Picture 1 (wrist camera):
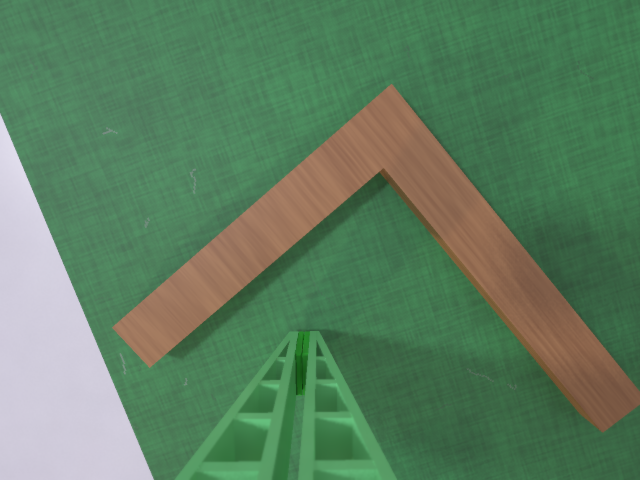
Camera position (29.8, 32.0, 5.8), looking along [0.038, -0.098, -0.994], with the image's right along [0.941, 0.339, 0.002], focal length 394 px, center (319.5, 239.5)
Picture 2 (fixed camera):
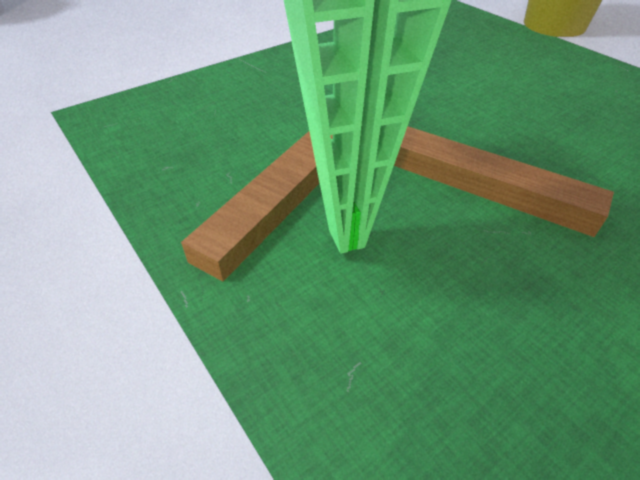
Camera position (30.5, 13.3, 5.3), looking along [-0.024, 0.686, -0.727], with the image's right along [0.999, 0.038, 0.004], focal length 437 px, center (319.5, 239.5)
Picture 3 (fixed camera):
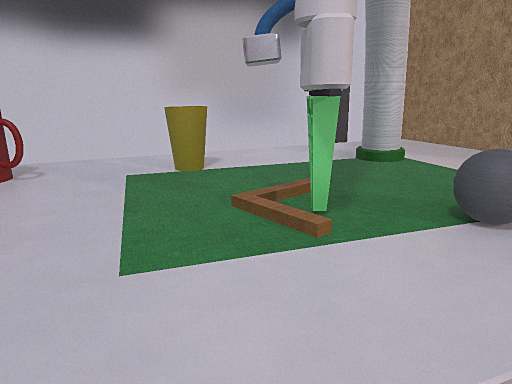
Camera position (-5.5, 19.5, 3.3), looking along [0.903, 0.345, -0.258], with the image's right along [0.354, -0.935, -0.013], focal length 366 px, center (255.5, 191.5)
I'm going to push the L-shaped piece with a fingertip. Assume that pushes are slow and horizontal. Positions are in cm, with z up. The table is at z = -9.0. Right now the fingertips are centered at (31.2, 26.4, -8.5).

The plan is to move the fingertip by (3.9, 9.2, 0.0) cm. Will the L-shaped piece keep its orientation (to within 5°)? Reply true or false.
true
